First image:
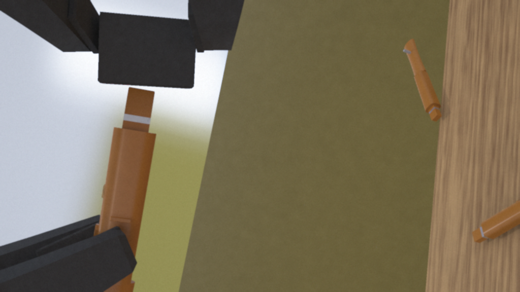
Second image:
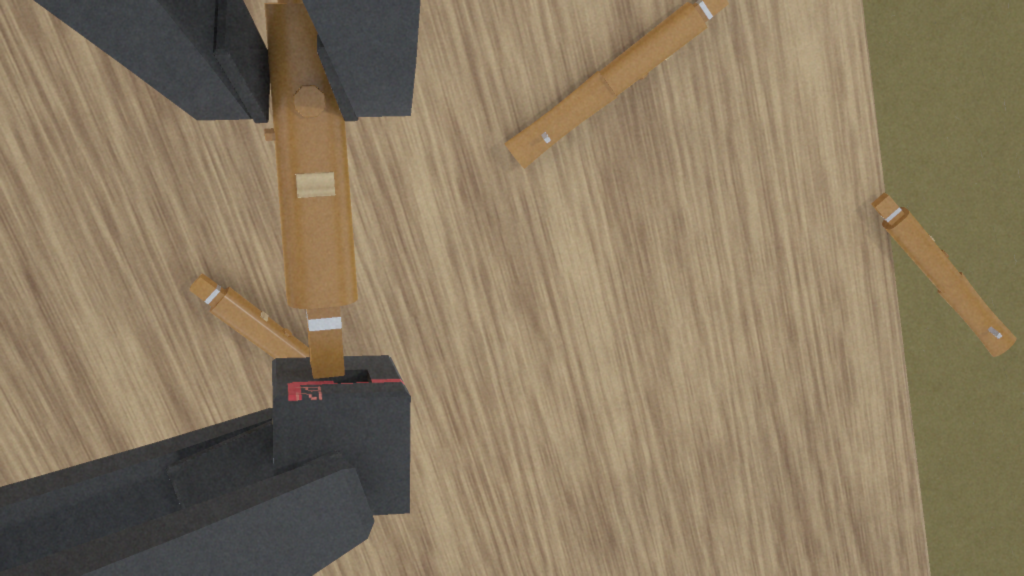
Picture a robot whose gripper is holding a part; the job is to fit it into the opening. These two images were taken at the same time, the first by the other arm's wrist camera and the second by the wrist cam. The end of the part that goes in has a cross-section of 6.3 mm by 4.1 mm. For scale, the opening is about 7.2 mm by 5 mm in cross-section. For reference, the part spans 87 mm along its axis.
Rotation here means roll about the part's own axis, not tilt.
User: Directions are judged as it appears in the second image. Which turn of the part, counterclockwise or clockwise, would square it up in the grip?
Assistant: Clockwise
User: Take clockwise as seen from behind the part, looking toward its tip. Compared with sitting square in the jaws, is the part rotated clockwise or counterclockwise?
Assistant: Counterclockwise
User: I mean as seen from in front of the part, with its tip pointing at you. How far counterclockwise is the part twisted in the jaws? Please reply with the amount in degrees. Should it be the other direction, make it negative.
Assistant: -13.4
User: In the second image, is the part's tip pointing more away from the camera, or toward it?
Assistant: Away
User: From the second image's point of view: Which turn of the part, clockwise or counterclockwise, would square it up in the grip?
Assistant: Clockwise
